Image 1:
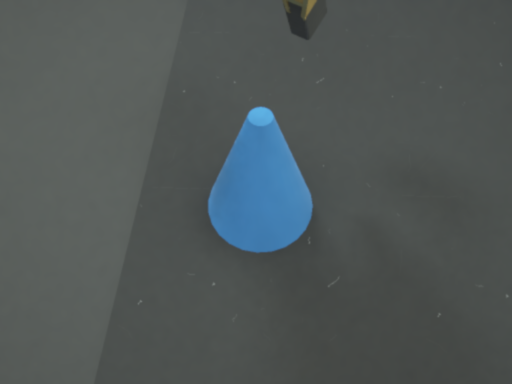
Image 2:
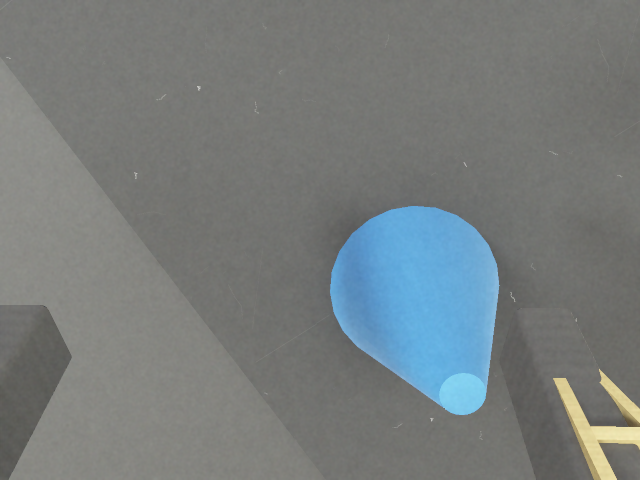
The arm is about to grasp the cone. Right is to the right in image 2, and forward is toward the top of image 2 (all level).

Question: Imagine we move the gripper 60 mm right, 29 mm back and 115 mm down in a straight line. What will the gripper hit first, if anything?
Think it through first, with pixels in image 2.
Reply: Path of the gripper's tip: (280, 334) to (460, 287)
Height above the table: 112 mm to -2 mm
After 113 mm, a finger hits the cone at (342, 302).
Answer: The cone
